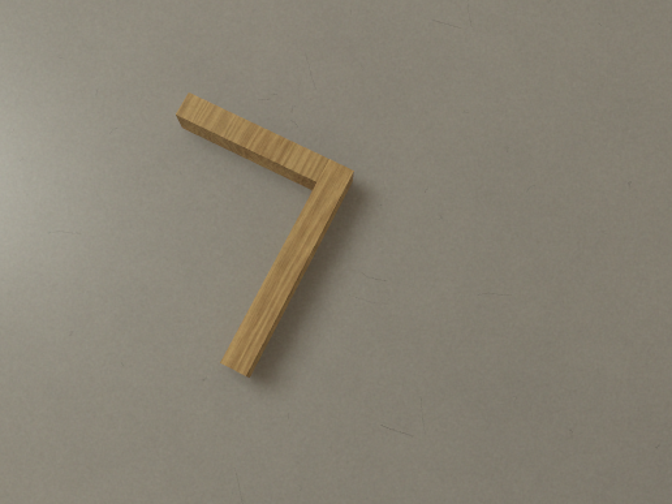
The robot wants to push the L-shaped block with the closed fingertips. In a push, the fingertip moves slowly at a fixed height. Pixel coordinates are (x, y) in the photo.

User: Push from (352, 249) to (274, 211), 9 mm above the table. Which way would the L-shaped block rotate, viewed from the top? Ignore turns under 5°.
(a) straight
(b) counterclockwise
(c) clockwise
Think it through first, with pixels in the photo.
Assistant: In the photo, it goes mostly left.
The center of mass is at (274, 214).
The push's line passes through the center of mass.
Pushing left, through the center of mass, slides it with almost no turn.
Answer: a
